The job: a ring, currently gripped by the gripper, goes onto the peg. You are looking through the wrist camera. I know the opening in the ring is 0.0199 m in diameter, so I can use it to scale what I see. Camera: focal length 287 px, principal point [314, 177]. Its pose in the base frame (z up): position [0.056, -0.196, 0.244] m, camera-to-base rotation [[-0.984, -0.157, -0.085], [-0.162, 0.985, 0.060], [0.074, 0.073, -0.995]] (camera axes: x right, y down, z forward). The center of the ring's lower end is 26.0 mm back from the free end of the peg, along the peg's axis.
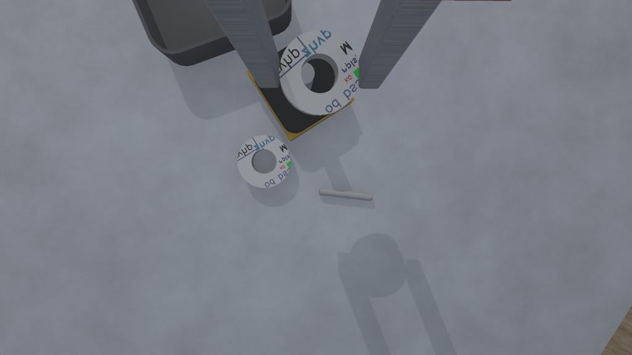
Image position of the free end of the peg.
[303, 73]
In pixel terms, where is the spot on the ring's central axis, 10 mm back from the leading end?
[319, 73]
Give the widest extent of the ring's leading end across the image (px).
79
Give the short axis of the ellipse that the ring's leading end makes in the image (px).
74
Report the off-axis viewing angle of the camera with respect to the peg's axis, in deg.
16
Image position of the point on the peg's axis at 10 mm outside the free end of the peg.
[304, 68]
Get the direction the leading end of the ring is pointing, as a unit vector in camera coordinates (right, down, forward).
[-0.11, -0.17, 0.98]
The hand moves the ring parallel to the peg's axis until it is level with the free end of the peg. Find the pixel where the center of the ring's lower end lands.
[314, 88]
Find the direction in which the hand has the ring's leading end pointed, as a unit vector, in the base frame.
[0.05, -0.09, -0.99]
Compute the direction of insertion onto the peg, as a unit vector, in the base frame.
[0.00, 0.00, -1.00]
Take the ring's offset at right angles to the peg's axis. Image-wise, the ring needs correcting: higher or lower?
Higher
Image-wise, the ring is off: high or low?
Low
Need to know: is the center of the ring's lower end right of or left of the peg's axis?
Right
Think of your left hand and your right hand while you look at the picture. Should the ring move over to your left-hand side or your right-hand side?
It should move over to the left-hand side.
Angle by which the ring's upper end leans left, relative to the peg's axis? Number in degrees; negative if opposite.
-2
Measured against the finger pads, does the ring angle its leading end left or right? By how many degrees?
6° left
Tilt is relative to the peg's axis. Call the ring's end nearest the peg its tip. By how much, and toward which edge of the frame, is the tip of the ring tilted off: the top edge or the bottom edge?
6° toward the top edge
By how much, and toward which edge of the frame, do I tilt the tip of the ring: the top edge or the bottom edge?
6° toward the bottom edge
